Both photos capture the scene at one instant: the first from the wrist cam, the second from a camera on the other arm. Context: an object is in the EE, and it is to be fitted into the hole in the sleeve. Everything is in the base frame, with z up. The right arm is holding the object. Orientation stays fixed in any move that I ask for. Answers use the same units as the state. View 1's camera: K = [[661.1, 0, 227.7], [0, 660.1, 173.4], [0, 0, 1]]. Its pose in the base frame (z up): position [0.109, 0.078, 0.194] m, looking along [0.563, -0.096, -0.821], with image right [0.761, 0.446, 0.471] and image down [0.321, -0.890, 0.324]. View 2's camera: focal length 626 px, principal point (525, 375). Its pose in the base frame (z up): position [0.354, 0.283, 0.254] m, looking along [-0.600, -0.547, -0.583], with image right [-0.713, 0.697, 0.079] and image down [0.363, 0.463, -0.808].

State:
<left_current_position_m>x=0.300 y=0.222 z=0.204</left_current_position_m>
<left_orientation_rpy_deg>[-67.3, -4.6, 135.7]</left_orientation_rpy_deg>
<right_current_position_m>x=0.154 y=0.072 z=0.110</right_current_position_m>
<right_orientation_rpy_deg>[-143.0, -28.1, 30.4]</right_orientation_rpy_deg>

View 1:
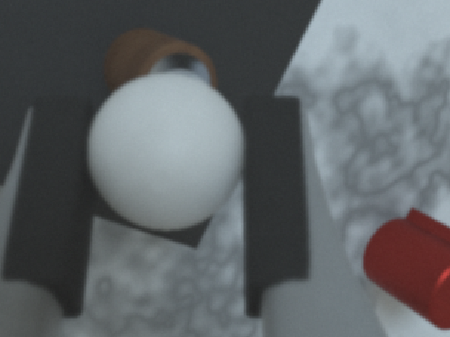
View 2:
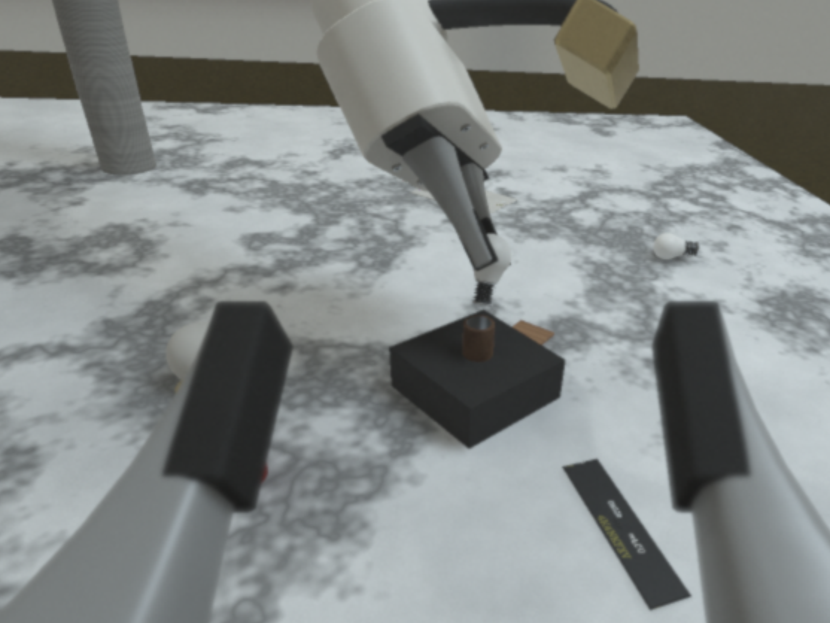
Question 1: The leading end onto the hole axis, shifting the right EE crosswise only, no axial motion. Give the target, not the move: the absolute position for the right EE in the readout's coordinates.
x=0.157 y=0.074 z=0.110
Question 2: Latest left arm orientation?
[-67.3, -4.6, 135.7]
